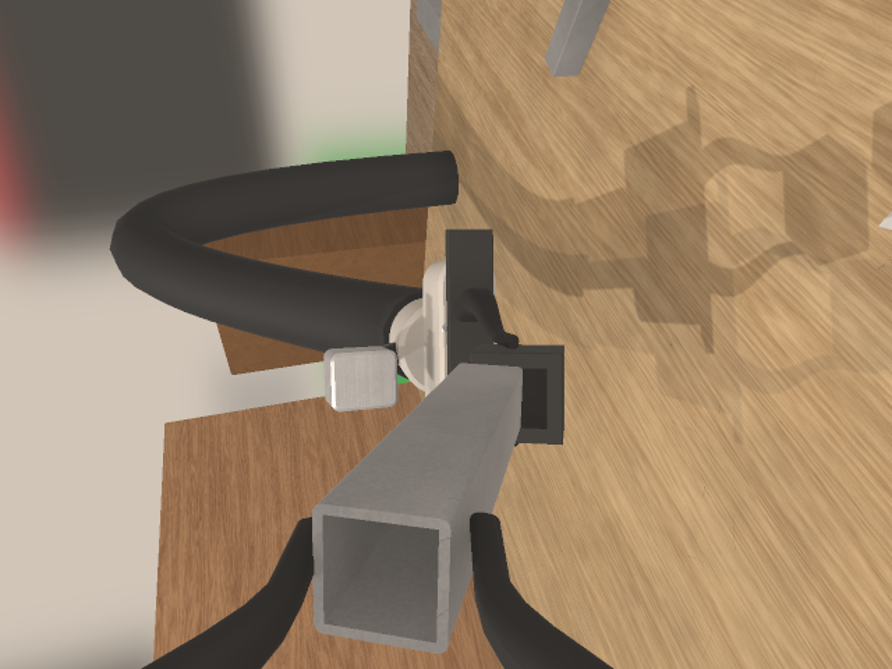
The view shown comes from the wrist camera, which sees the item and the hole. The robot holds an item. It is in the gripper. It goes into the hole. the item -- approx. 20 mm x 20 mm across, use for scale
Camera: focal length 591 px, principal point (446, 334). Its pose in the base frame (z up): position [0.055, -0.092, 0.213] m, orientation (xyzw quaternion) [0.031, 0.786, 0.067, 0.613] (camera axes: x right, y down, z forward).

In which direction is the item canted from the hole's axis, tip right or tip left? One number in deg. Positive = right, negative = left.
0
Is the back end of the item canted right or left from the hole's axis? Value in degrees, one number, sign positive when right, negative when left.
0
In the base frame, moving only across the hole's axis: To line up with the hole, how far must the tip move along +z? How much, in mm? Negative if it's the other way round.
-5.1
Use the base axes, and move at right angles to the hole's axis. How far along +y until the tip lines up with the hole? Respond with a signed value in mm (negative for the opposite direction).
4.9
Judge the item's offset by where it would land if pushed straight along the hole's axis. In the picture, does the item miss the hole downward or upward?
It misses upward in the picture.
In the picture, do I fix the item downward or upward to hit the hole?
Fix it downward in the picture.
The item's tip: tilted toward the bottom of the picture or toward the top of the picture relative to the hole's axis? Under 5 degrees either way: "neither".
neither
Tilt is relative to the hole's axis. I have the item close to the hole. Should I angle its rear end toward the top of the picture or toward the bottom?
Top
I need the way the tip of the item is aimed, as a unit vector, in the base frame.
[0.89, -0.05, -0.46]
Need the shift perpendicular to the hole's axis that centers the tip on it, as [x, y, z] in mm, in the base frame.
[-2.6, 4.9, -5.1]
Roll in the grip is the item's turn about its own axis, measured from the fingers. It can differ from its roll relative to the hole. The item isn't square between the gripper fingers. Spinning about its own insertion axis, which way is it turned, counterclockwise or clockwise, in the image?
clockwise
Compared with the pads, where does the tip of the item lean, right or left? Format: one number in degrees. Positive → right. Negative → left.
12
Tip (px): (488, 396)
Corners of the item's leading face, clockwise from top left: (457, 362), (523, 367), (520, 431), (456, 425)
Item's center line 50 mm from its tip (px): (455, 452)
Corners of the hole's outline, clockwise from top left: (485, 367), (546, 368), (546, 429), (486, 426)
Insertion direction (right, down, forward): [0.22, -0.10, 0.97]
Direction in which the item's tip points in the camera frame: [0.22, -0.15, 0.96]
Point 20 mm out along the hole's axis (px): (509, 411)
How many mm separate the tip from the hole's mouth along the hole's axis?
Unclear from nearly end-on: probably 6 to 27 mm. A look from the side would help.
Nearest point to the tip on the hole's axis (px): (509, 410)
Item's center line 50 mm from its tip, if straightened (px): (456, 441)
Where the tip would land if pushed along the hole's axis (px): (497, 385)
